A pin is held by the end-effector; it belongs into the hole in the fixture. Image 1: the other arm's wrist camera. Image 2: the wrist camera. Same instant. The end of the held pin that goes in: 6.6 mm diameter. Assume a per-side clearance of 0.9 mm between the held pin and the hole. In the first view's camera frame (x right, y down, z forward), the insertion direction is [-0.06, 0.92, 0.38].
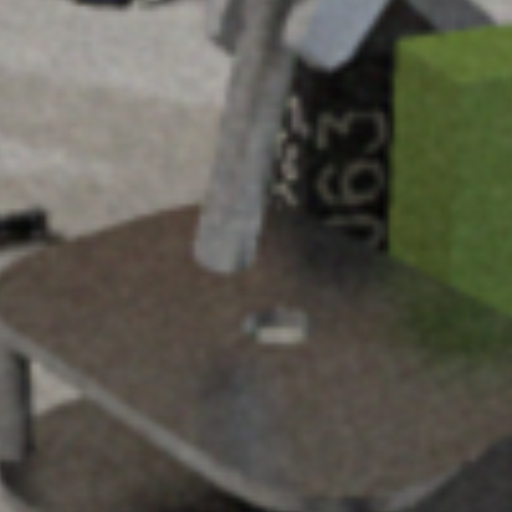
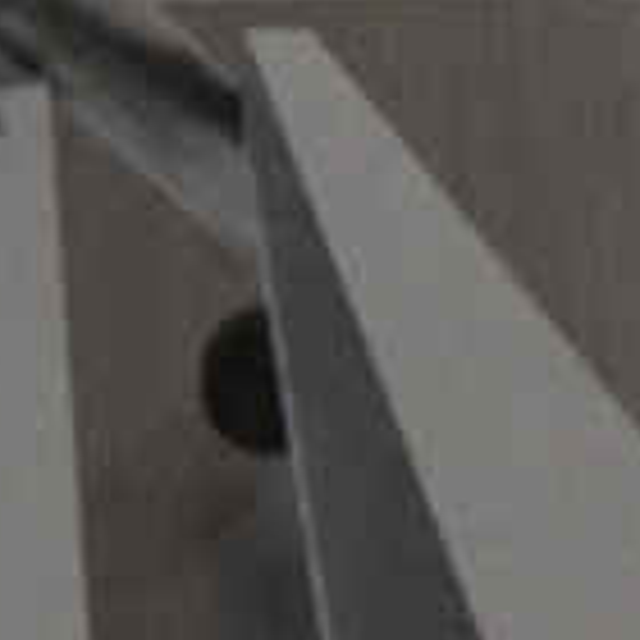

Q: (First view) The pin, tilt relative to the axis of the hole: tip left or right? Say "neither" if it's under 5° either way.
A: left
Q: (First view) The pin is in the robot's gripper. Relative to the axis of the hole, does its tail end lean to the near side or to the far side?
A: near side
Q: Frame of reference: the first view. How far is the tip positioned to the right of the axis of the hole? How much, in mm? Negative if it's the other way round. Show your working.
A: Tip at (223, 254), hole at (280, 325)
Gap along the axis ≈ 7.4 mm
Pushed straight in, it lands at (223, 313)
Its miss has a component of 57.1 px left
Scale that way ≈ 8.92 px/mm
Offset = 57.1 / 8.92 = 6.4 mm
Answer: -6.4
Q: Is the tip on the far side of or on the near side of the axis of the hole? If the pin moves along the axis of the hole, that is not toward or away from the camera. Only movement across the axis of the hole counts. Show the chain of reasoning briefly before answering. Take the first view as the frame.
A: The first view: tip at (223, 254), hole at (280, 325)
The second view: tip at (360, 278), hole at (268, 379)
Let g be the gap along the axis, d the offset away from the first view's camera, and s the offset to the right in the first view
s ≈ -6.4 mm
In the first view it looks 7.9 mm out along the axis: 0.88 g + 0.47 d + 0.01 s = 7.9
In the second view it looks 2.7 mm out along the axis: 0.32 g - 0.84 d - 0.43 s = 2.7
Solving: g = 7.5 mm, d = 2.9 mm
Answer: far side
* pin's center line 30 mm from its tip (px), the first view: (271, 25)
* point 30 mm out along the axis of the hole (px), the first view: (283, 76)
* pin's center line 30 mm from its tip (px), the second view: (147, 87)
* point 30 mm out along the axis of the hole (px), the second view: (187, 186)
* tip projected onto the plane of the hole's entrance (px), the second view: (374, 322)
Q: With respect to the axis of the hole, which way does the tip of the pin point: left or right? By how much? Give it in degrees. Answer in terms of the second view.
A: right, 14°
